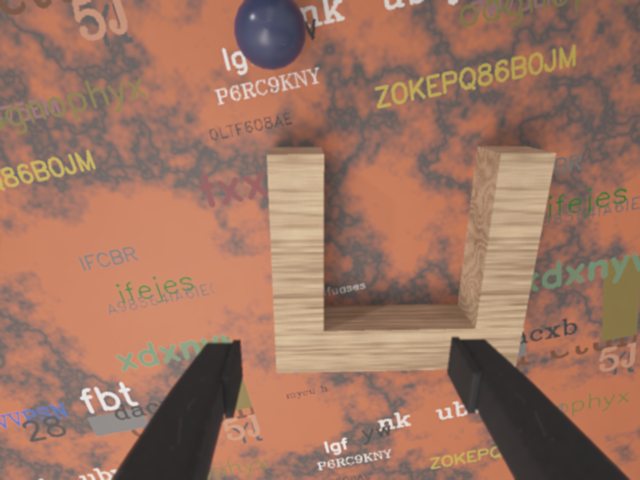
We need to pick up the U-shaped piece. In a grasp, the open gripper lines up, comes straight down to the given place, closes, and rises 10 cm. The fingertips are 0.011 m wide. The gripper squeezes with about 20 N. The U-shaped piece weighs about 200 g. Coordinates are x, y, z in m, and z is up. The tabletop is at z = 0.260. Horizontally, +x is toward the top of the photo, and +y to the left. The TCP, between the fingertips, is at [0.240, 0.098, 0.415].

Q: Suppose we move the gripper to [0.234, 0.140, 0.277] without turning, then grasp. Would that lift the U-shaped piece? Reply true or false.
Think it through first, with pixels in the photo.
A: Open fingertips: [206, 223] and [299, 222]
Their height above the table: 0.017 m
Way in: a finger hits the U-shaped piece at [301, 220].
Answer: false

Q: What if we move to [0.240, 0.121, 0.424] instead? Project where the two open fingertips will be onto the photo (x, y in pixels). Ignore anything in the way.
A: [142, 381] and [368, 377]

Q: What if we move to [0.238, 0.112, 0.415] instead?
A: [189, 363] and [395, 360]

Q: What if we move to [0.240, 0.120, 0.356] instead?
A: [210, 267] and [346, 266]
